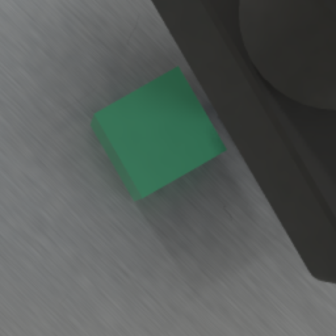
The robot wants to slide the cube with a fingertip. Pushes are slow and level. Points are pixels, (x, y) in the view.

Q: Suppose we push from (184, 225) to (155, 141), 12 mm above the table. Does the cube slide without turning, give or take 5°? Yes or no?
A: Yes
